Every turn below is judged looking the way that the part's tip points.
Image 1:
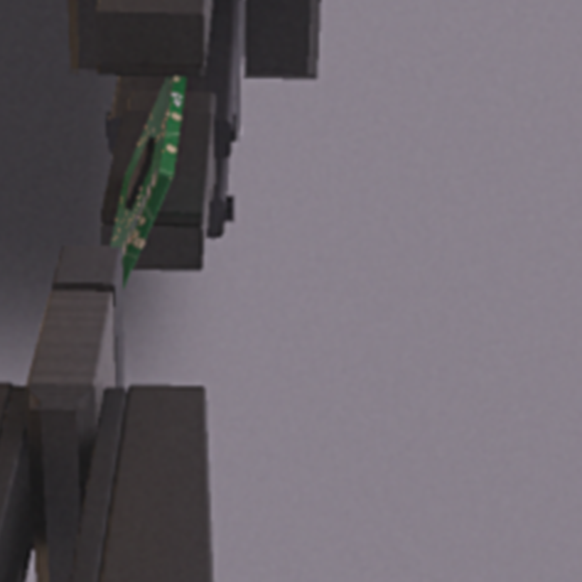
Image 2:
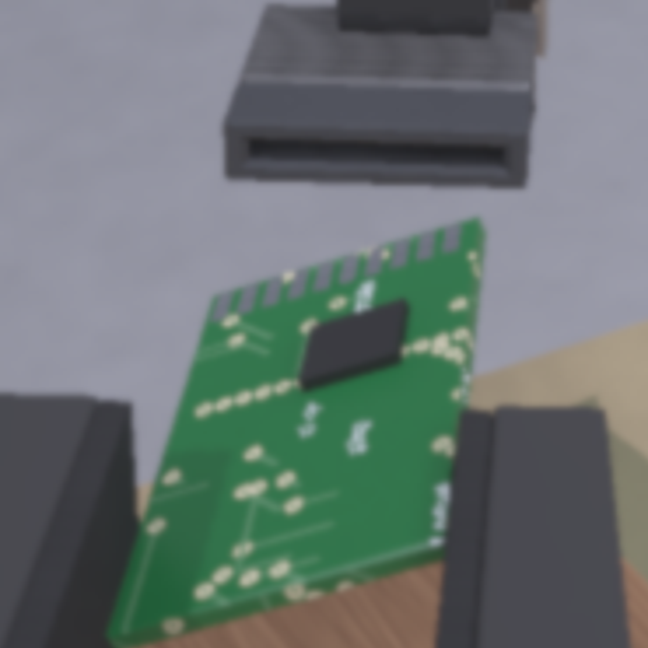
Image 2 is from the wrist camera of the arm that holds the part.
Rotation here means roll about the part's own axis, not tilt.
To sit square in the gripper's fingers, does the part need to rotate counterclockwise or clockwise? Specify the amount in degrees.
Clockwise, 21 degrees

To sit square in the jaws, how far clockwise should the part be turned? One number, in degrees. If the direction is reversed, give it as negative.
21
